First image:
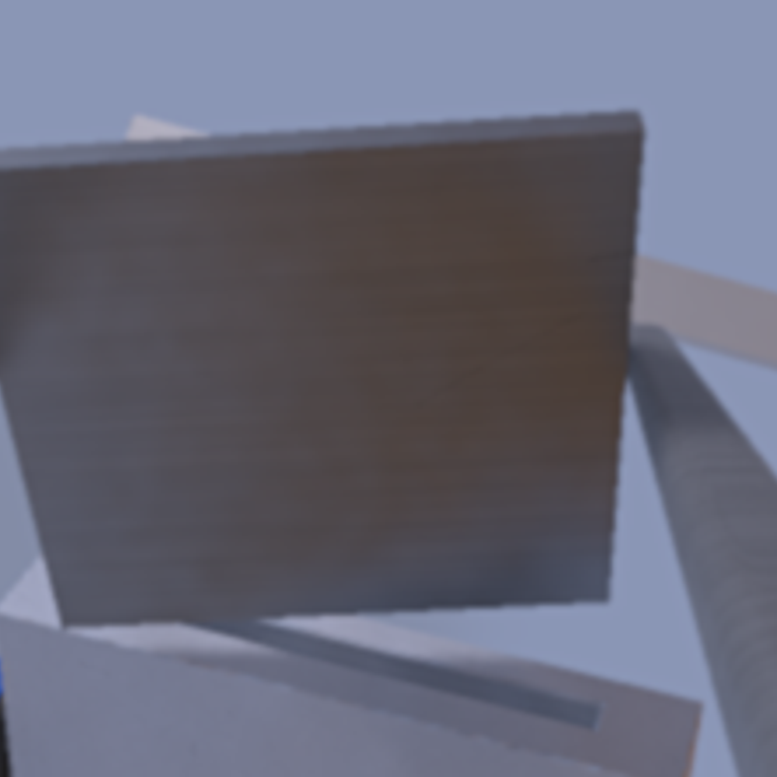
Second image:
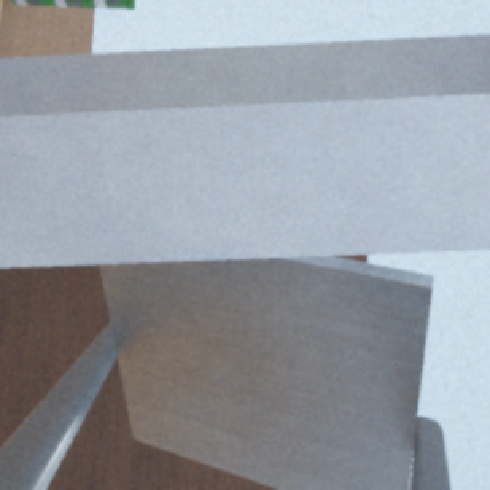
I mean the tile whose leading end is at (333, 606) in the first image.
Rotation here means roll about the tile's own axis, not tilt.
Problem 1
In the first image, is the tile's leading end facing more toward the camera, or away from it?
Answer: away
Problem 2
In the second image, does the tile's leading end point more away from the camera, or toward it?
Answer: toward
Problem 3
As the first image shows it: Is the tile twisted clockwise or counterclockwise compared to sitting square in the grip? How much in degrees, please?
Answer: 0 degrees
